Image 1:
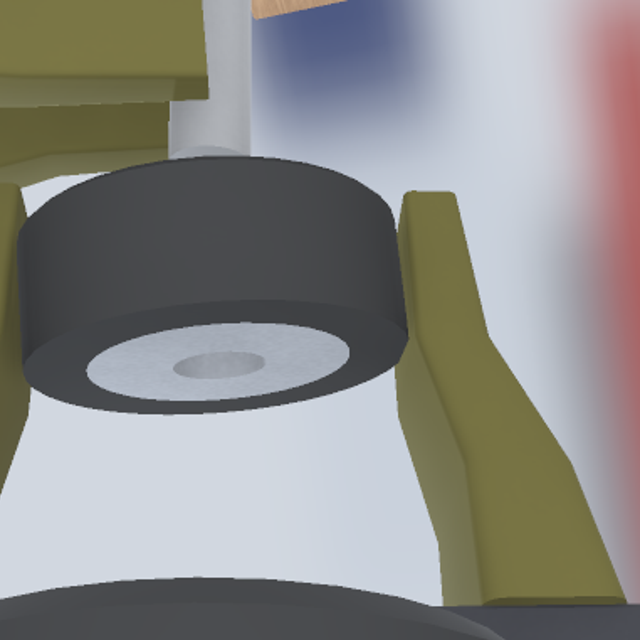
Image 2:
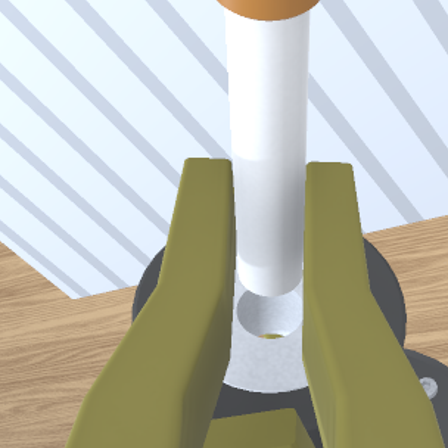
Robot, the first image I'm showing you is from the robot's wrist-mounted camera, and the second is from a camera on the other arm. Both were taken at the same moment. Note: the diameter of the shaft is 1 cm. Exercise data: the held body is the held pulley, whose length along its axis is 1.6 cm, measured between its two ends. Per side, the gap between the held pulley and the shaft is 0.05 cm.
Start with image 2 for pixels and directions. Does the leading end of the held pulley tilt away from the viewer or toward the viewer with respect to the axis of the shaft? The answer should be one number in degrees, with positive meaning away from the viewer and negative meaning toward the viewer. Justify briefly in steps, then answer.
Leading end at [270, 310]
10 mm back along its center line: [271, 342]
If it were straight, that would be at [270, 346]
The difference has a component of 4.1 px away from the viewer
At about 4.71 px/mm, that's 4.1 / 4.71 = 0.9 mm
Its back end leans asin(0.9 / 10) = 5° that way, so its leading end points toward the viewer
So: -5

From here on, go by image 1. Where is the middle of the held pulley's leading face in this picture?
[209, 238]

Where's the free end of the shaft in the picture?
[209, 164]

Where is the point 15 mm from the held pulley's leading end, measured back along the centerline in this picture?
[219, 358]

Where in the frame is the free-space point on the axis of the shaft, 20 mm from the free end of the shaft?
[208, 322]

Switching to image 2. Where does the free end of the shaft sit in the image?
[270, 271]

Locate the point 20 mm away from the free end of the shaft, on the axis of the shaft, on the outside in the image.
[271, 348]

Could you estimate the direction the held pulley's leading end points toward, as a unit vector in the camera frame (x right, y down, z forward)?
[0.07, -0.50, -0.87]

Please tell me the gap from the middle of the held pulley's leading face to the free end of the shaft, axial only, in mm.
9.5 mm

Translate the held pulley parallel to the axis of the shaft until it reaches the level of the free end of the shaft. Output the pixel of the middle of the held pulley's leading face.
[270, 271]

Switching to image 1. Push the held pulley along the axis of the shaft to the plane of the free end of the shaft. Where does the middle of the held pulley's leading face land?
[209, 165]
